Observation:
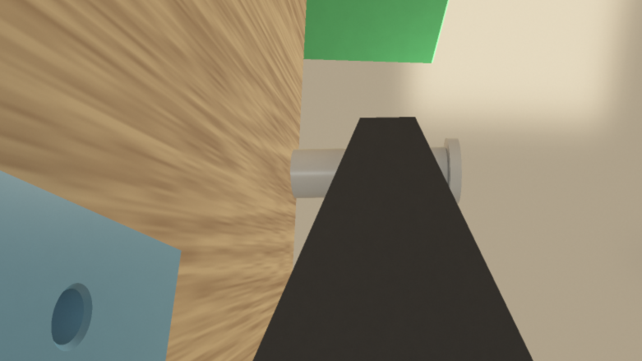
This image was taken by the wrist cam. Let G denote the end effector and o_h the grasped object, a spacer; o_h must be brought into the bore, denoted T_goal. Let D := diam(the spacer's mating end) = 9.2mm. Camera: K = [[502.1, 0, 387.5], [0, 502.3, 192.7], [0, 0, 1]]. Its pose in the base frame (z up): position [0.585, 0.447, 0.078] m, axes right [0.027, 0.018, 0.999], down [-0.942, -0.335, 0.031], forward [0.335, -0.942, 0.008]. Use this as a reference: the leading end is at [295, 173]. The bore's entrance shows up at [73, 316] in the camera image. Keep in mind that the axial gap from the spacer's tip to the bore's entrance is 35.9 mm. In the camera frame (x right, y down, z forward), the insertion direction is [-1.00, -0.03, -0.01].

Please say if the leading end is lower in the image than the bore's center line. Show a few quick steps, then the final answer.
Leading end at [295, 173], bore at [73, 316]
Gap along the axis ≈ 35.9 mm
Pushed straight in, it lands at [102, 167]
Its miss has a component of 149.7 px up in the image
Scale that way ≈ 5.63 px/mm
Offset = 149.7 / 5.63 = 26.6 mm
Answer: No
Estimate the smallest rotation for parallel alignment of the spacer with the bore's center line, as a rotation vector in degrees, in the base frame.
[1, -2, 0]
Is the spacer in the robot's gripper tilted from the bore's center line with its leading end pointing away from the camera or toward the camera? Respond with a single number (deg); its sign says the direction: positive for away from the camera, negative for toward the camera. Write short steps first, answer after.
If it were straight, the spacer would be seen about 80° from end-on
It's seen about 79° from end-on
Its tail end leans 80 - 79 = 1° toward the camera, so its leading end points away from the camera
Answer: 1
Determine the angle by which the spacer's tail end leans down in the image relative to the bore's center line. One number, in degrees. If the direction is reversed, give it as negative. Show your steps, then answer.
Leading end at [295, 173]
30 mm back along its center line: [455, 170]
If it were straight, that would be at [455, 178]
The difference has a component of 7.5 px up in the image
At about 5.29 px/mm, that's 7.5 / 5.29 = 1.4 mm
Its tail end leans asin(1.4 / 30) = 3° that way, so its leading end points down in the image
Answer: -3
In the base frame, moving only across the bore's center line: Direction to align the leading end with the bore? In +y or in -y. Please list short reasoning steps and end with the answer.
Move down in the image ≈ 26.6 mm, along [-0.97, -0.23, 0.00]
Move away from the camera ≈ -4.6 mm, along [0.23, -0.97, 0.00]
y: 26.6 × -0.23 + -4.6 × -0.97 = -1.7 mm
Answer: -y
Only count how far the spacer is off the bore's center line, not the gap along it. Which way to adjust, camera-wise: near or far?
Near.
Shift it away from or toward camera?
Toward
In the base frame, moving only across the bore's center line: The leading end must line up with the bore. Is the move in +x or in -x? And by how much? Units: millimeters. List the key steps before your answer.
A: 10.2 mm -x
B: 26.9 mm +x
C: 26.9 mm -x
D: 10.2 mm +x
Move down in the image ≈ 26.6 mm, along [-0.97, -0.23, 0.00]
Move away from the camera ≈ -4.6 mm, along [0.23, -0.97, 0.00]
x: 26.6 × -0.97 + -4.6 × 0.23 = -26.9 mm
Answer: C
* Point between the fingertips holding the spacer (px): [388, 155]
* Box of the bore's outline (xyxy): [55, 288, 89, 344]
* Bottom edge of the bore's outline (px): [70, 344]
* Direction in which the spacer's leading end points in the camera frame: [-1.00, 0.02, 0.00]
